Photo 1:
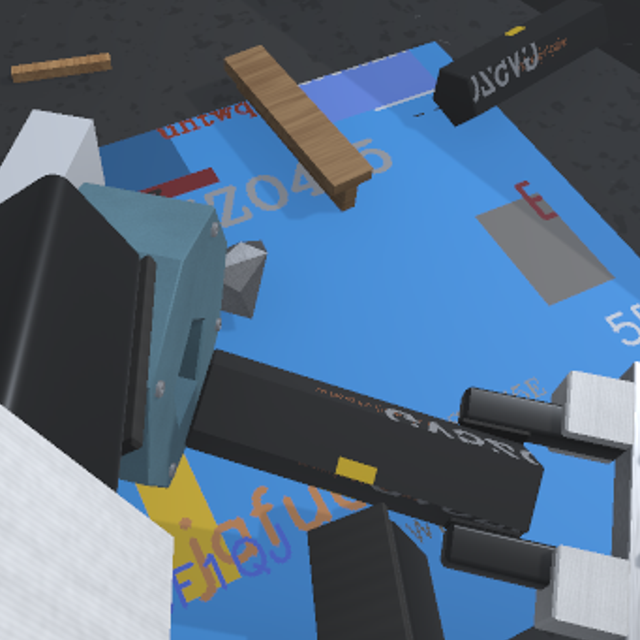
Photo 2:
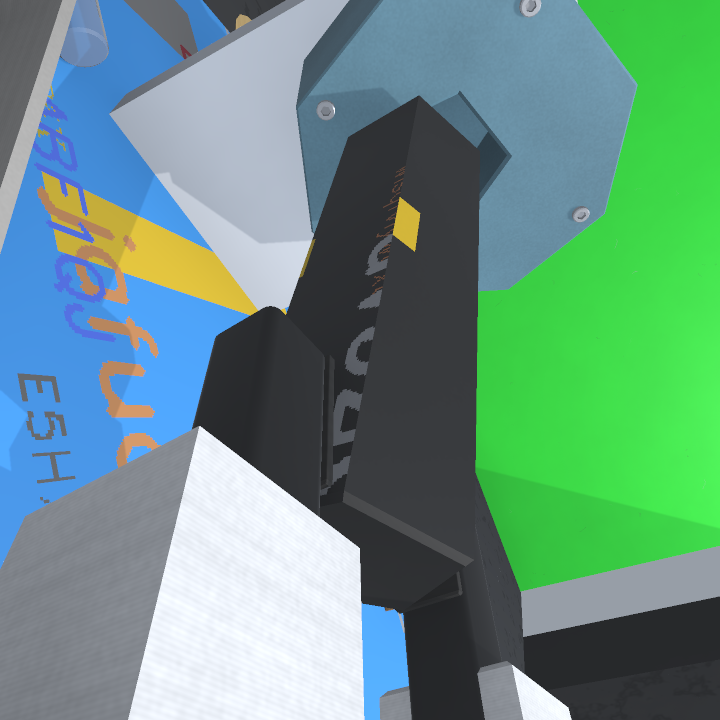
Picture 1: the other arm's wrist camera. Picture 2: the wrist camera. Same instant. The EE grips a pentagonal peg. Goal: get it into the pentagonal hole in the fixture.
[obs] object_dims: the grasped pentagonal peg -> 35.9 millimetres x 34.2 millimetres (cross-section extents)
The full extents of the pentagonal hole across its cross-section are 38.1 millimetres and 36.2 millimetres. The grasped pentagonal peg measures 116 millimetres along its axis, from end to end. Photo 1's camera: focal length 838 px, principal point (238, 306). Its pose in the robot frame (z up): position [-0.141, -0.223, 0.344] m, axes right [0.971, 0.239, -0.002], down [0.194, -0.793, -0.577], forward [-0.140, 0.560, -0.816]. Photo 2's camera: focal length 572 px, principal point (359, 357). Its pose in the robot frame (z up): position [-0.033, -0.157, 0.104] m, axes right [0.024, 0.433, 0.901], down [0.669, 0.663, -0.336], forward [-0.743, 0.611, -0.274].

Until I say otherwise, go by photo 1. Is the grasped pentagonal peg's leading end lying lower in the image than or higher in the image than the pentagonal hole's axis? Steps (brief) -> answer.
Tip at (199, 396), pentagonal hole at (190, 367)
Gap along the axis ≈ 4.8 mm
Pushed straight in, it lands at (185, 393)
Its miss has a component of 25.8 px down in the image
Scale that way ≈ 2.93 px/mm
Offset = 25.8 / 2.93 = 8.8 mm
=> lower

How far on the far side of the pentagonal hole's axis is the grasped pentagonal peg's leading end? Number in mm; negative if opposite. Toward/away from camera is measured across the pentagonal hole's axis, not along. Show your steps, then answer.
Photo 1: tip at (199, 396), pentagonal hole at (190, 367)
Photo 2: tip at (411, 162), pentagonal hole at (438, 166)
Let g be the gap along the axis, d the offset away from photo 1's camera, and s the offset downward in photo 1
s ≈ 8.8 mm
In photo 1 it looks 5.1 mm out along the axis: 0.98 g + 0.18 d = 5.1
In photo 2 it looks -6.6 mm across the axis (right is positive): -0.83 d - 0.55 s = -6.6
Solving: g = 4.8 mm, d = 2.1 mm
=> 2.1

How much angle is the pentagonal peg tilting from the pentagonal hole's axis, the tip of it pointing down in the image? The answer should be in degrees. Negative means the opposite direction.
-5

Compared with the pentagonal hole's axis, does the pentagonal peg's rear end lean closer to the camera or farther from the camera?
farther

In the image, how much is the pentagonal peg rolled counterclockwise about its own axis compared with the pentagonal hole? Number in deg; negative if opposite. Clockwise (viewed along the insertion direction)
8
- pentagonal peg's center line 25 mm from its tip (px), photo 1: (268, 417)
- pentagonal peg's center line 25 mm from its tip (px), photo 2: (402, 211)
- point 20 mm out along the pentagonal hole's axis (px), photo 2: (447, 198)
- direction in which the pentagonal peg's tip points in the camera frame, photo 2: [0.15, -0.72, 0.67]
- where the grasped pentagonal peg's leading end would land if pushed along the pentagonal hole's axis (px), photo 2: (410, 155)

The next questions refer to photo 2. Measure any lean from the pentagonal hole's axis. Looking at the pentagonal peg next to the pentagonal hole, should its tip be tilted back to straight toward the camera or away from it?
Its tip should be tilted back away from the camera.

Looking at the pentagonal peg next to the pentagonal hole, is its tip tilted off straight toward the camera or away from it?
Its tip is tilted off toward the camera.
